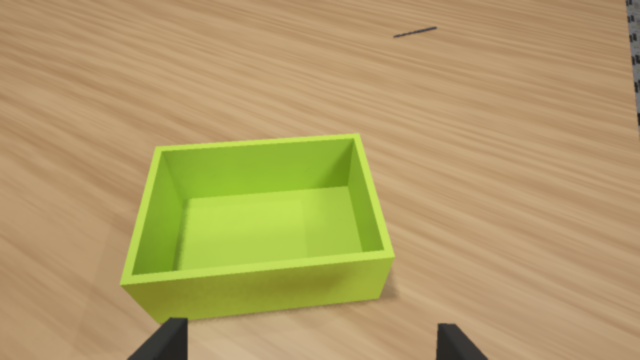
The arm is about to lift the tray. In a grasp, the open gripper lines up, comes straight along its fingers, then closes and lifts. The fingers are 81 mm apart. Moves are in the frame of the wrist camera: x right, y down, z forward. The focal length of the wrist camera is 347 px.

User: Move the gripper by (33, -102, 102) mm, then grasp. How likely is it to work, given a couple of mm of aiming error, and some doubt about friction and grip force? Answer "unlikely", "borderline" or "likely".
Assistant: unlikely

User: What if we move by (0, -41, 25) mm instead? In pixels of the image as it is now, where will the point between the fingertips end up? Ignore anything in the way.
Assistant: (313, 214)

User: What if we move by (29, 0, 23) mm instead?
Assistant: (388, 320)

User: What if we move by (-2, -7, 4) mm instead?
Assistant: (306, 323)

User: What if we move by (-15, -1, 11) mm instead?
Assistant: (271, 332)

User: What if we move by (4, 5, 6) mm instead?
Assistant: (325, 354)

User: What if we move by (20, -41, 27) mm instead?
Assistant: (362, 214)
